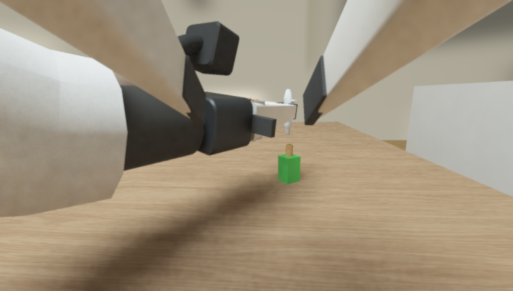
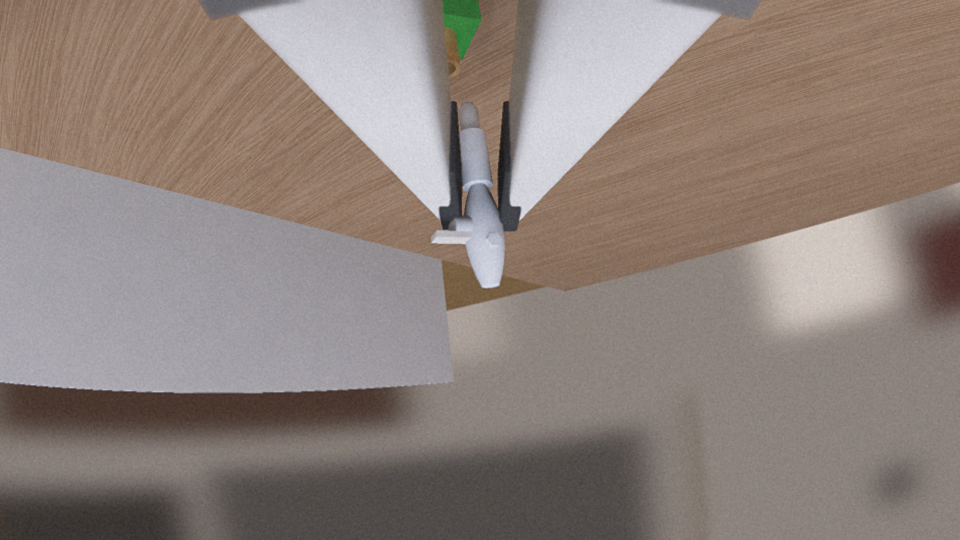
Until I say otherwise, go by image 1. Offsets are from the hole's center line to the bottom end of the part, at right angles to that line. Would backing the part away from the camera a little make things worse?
Yes
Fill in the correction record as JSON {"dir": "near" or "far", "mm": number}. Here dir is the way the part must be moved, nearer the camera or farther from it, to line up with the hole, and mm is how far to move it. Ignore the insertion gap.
{"dir": "near", "mm": 7}
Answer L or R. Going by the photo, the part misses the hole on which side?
L
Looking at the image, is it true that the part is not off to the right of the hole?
Yes
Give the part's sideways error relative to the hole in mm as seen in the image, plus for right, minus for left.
-2 mm
